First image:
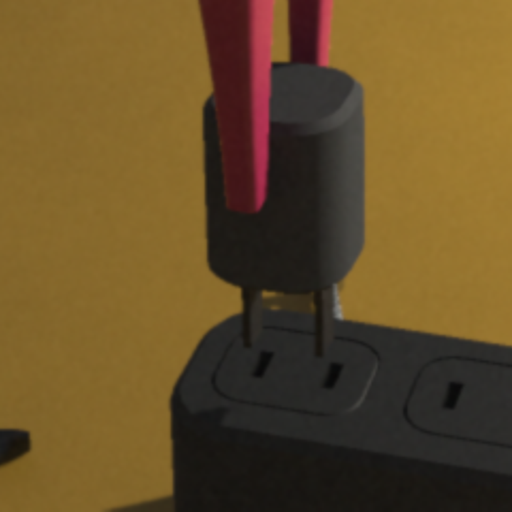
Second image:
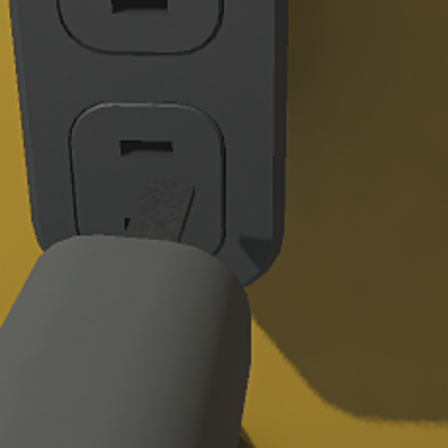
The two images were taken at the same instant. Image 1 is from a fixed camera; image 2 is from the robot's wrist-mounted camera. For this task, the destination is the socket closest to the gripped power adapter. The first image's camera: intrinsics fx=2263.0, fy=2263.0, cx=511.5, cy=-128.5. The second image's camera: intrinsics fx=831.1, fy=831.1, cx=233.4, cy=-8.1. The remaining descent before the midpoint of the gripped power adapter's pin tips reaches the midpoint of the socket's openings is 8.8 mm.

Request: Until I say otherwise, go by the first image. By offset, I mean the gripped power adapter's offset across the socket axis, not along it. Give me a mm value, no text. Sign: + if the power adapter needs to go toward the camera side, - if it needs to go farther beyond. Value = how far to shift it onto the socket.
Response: -4.6
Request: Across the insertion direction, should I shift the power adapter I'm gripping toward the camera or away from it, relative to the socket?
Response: I should shift it away from the camera.
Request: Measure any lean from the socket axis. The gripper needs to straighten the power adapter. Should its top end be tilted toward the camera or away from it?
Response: toward
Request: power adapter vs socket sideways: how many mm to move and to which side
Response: 1.3 mm, right
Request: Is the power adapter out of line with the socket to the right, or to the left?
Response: left
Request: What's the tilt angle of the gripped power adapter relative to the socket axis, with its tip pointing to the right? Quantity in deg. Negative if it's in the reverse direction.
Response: 1
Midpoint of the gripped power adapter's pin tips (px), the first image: (288, 344)
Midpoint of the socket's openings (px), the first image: (296, 369)
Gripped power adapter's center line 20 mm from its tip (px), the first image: (286, 240)
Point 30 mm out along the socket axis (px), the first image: (295, 224)
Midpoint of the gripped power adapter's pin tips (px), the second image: (173, 226)
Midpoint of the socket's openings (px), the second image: (148, 188)
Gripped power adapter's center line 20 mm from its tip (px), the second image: (135, 341)
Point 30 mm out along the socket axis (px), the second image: (103, 344)
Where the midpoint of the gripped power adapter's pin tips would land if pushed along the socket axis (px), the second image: (181, 188)
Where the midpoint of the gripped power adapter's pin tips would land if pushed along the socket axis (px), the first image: (289, 386)
